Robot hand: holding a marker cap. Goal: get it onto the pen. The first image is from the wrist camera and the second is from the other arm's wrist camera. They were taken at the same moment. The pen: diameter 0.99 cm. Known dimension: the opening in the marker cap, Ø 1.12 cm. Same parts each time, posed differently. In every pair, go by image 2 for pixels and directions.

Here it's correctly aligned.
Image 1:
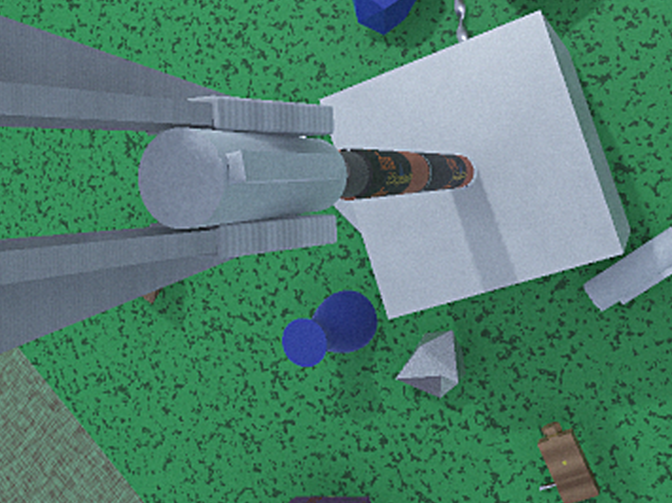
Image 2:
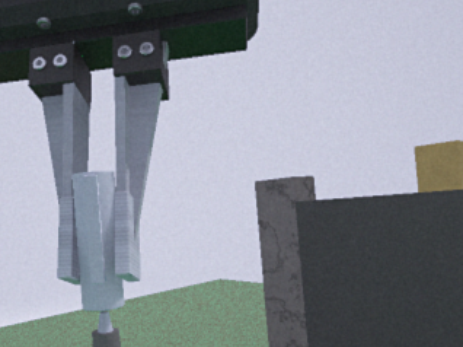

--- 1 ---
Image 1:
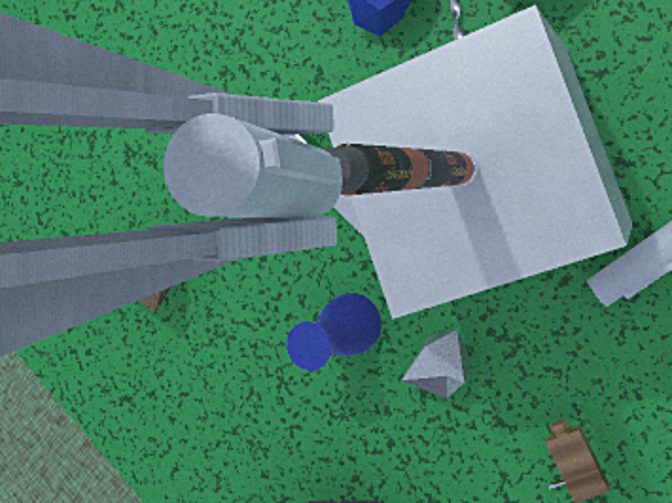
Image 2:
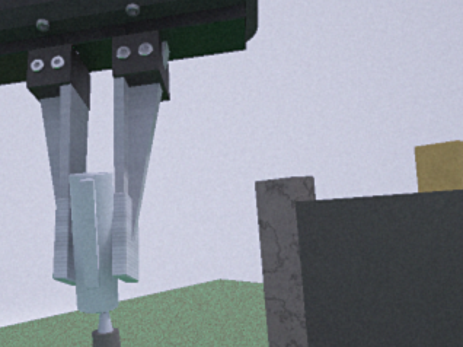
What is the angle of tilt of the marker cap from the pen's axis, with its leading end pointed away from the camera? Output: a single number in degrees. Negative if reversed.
9

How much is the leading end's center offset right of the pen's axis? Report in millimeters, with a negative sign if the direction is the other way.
-1.9

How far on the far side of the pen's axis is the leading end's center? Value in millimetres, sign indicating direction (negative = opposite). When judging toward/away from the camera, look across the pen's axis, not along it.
2.0
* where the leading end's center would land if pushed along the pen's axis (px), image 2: (98, 311)
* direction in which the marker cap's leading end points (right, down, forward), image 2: [0.04, 0.99, 0.12]

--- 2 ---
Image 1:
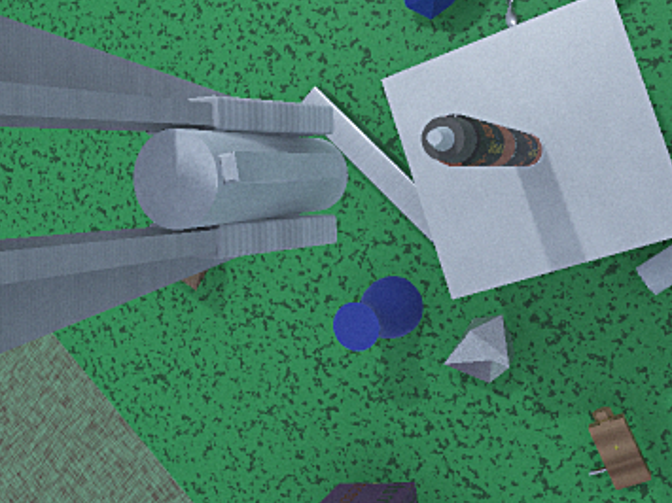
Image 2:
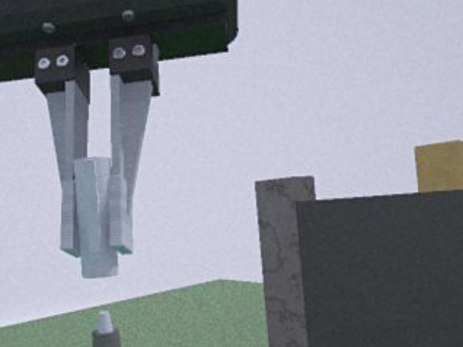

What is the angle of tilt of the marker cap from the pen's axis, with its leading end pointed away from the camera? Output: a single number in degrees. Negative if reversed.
-2

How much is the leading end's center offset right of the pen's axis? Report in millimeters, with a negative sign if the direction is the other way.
-0.2

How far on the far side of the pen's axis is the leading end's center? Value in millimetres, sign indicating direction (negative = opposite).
22.4
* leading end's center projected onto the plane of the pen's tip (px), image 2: (102, 299)
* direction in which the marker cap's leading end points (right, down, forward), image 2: [0.08, 1.00, -0.06]

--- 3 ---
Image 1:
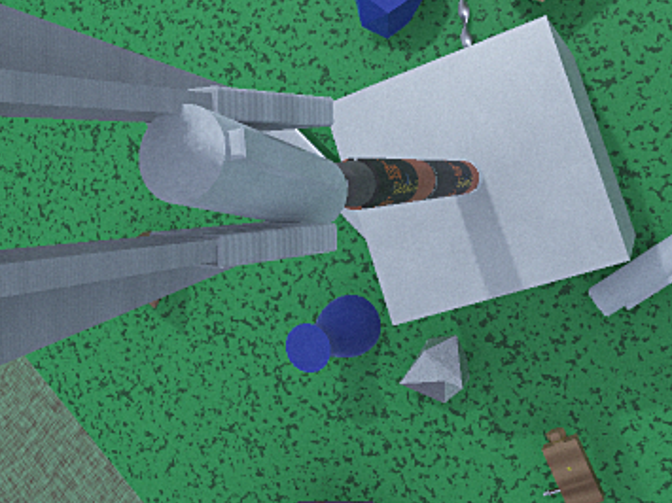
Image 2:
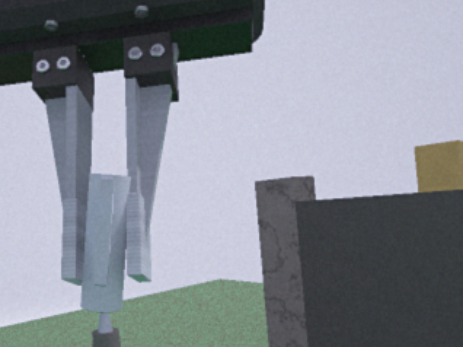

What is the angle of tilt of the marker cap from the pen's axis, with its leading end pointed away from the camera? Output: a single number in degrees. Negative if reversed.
3

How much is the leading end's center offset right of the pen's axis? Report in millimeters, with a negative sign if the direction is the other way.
-0.8

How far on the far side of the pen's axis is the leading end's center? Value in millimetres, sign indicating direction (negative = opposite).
1.9
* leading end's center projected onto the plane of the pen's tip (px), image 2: (101, 311)
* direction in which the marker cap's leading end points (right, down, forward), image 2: [-0.07, 1.00, 0.00]
